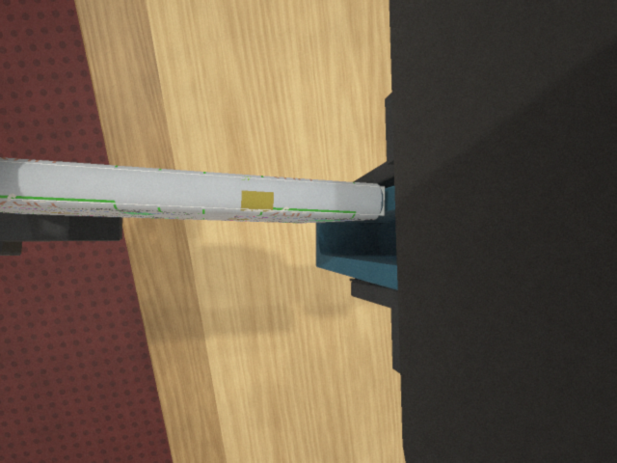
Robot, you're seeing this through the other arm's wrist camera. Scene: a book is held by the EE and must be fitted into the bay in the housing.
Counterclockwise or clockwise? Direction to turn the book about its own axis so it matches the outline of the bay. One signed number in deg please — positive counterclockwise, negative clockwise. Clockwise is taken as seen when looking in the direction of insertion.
+2

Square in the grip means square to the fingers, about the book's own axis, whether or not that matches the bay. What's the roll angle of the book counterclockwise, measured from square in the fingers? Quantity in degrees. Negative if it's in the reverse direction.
-6

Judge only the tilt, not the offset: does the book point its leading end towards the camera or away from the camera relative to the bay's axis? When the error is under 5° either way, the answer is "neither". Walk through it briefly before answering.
If it were straight, the book would be seen about 73° from end-on
It's seen about 70° from end-on
Its rear end leans 73 - 70 = 3° towards the camera, so its leading end points away from the camera
So: neither

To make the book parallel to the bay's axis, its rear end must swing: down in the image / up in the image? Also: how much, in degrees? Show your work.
Leading end at (331, 209)
50 mm back along its center line: (174, 201)
If it were straight, that would be at (175, 206)
The difference has a component of 4.0 px up in the image
At about 3.29 px/mm, that's 4.0 / 3.29 = 1.2 mm
Its rear end leans asin(1.2 / 50) = 1° that way, so its leading end points down in the image
So: 1° down

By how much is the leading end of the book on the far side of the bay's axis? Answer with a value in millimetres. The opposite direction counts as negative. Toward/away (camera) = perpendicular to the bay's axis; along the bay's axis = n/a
+9.5

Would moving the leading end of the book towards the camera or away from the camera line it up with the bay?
Towards
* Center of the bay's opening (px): (351, 238)
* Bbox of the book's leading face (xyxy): [302, 189, 384, 220]
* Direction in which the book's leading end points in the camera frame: [0.96, 0.03, 0.28]
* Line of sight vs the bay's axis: 70°
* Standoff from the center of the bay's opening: 4.0 mm
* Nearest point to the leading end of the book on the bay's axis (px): (339, 238)
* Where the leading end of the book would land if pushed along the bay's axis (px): (342, 209)
